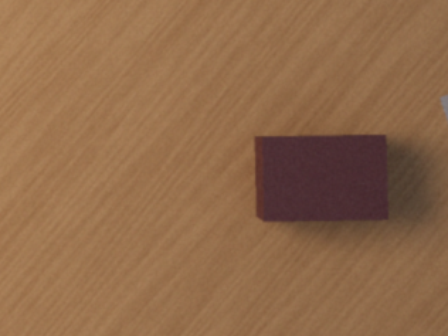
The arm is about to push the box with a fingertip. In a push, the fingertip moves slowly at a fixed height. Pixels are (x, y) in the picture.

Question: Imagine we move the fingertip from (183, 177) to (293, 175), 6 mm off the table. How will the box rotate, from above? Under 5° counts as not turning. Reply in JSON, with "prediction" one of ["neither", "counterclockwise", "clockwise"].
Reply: {"prediction": "neither"}
